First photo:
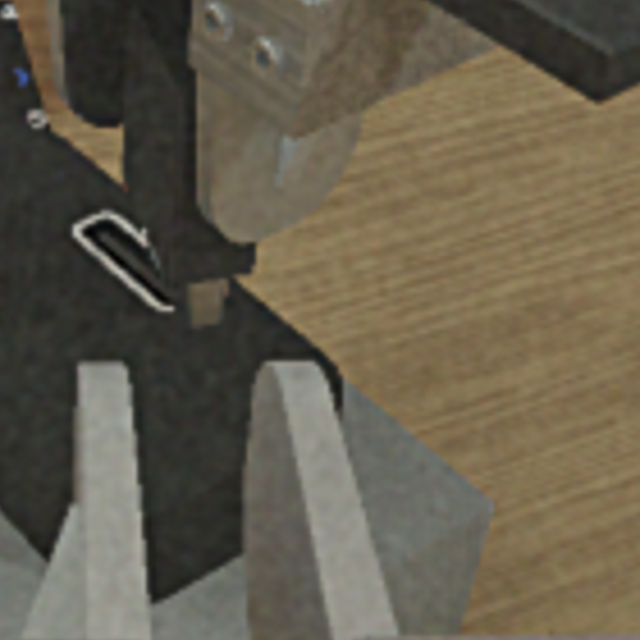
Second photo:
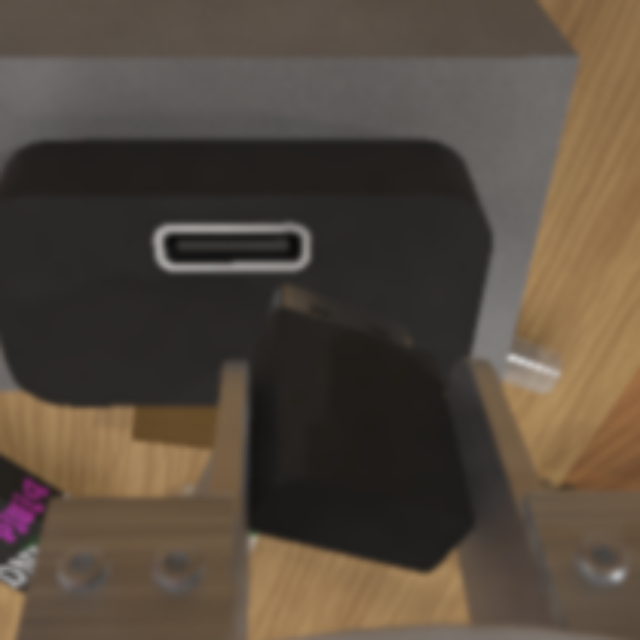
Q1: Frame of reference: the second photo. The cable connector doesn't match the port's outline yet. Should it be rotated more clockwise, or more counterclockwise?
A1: It should be rotated more counterclockwise.
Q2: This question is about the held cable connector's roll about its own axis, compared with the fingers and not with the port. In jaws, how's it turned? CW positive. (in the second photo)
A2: +22.9°
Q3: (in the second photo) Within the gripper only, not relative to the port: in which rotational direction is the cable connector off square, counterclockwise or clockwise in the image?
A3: Clockwise
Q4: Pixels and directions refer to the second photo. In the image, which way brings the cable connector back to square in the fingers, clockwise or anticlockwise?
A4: anticlockwise
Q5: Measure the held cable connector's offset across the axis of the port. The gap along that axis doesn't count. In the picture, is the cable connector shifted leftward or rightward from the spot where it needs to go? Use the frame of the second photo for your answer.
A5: It's shifted rightward.
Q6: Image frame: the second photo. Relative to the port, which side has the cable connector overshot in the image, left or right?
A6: Right
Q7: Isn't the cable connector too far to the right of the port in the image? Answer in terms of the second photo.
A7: Yes
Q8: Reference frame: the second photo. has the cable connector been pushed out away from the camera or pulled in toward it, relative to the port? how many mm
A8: pushed out away from the camera, 6 mm
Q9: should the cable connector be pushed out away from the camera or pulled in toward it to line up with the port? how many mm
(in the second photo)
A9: pulled in toward the camera, 6 mm
